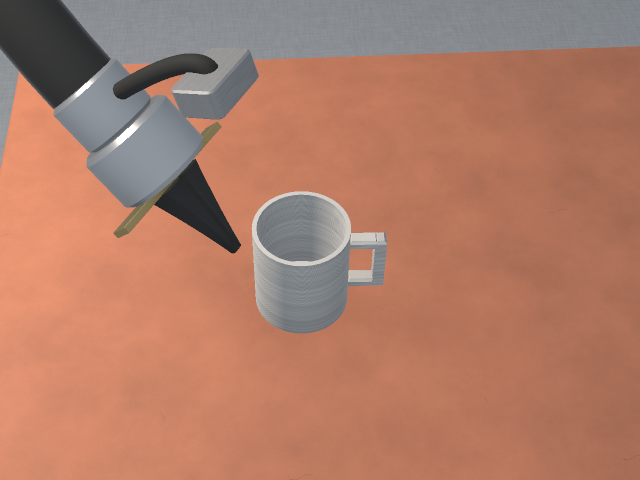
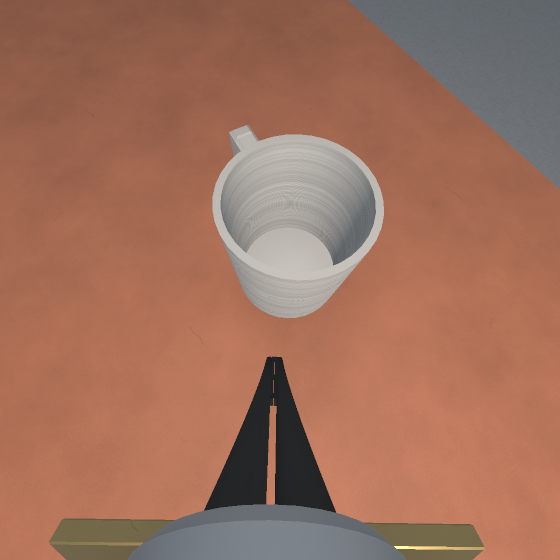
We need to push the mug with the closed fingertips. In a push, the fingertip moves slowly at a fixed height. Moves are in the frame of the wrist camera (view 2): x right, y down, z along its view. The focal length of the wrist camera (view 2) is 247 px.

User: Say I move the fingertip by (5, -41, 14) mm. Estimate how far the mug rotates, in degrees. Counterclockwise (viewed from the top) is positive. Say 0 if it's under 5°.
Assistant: 0
